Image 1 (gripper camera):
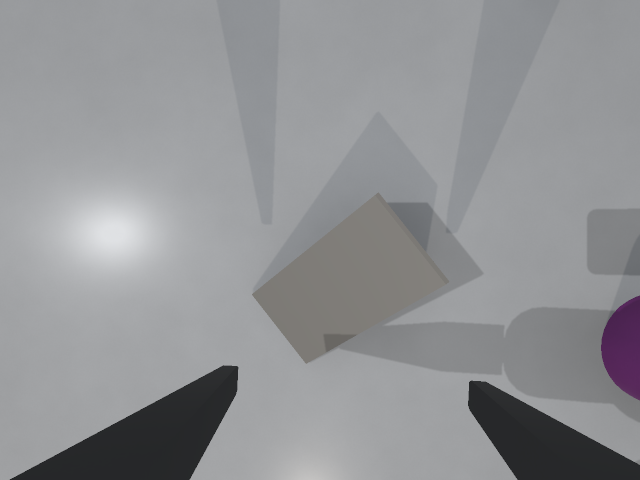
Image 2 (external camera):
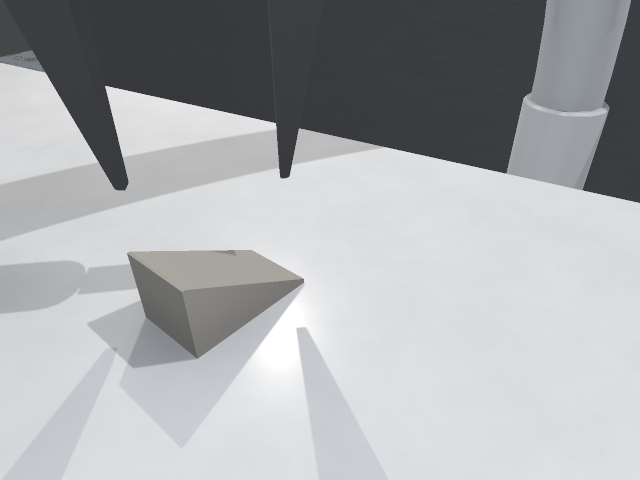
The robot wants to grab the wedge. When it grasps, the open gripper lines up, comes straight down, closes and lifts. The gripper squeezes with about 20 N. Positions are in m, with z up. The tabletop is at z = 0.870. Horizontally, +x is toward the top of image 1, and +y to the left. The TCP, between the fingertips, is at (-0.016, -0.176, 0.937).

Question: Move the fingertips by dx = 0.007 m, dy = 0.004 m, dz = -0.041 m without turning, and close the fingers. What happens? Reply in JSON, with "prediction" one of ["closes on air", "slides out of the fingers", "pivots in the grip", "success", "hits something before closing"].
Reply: {"prediction": "closes on air"}

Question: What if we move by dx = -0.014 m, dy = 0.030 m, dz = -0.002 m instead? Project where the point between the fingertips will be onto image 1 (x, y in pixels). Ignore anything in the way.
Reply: (275, 417)

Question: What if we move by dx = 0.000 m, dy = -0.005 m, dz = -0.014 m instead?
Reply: (362, 372)

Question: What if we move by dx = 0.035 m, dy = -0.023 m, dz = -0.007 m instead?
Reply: (407, 294)

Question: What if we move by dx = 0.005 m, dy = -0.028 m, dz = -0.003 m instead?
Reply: (421, 372)

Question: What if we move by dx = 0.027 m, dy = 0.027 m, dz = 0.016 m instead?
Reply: (275, 325)

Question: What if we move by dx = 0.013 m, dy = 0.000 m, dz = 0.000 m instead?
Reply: (351, 352)
